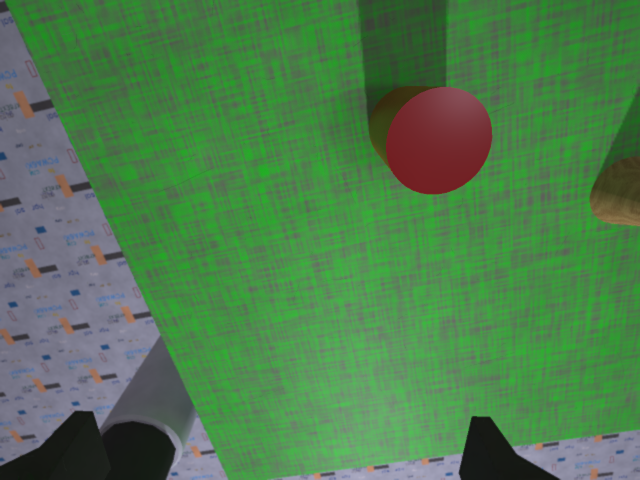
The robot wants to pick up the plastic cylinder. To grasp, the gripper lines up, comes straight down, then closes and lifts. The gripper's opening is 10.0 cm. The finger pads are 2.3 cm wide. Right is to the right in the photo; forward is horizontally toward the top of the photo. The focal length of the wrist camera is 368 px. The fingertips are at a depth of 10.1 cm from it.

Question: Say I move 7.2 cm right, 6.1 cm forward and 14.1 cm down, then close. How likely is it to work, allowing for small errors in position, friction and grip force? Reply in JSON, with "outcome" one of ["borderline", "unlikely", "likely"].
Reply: {"outcome": "likely"}
